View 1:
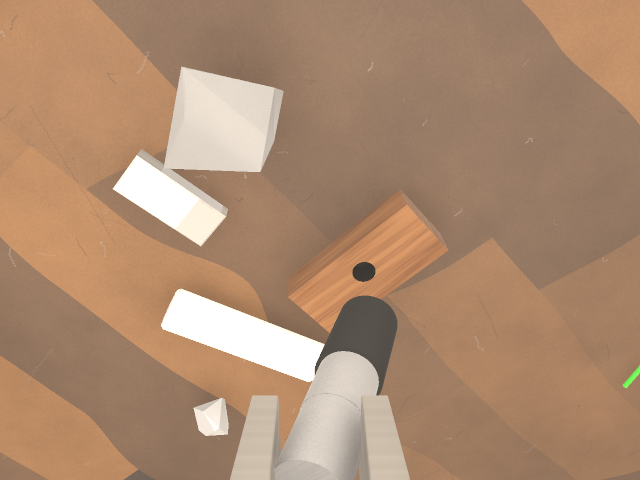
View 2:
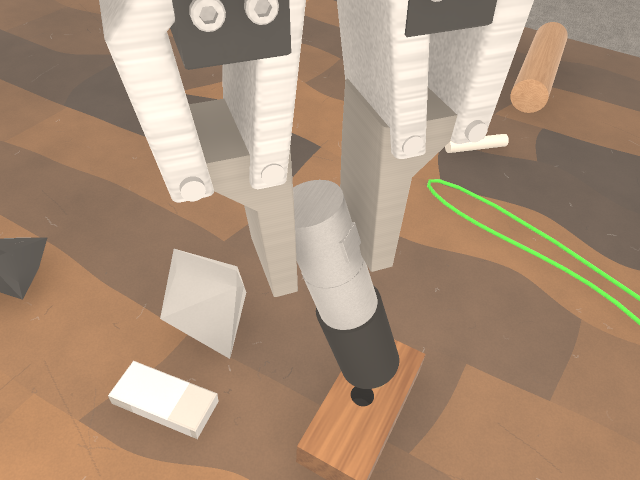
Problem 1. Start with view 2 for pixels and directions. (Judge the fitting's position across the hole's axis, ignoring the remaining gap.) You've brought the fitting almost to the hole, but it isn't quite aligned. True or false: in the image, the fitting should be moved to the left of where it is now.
True
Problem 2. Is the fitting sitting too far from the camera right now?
No
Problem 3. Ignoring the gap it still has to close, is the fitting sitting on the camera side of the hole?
Yes
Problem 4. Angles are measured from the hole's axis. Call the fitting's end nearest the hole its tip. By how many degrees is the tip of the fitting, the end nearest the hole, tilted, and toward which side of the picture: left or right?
18° to the right
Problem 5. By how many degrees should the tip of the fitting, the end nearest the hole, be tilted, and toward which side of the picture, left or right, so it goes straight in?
18° to the left
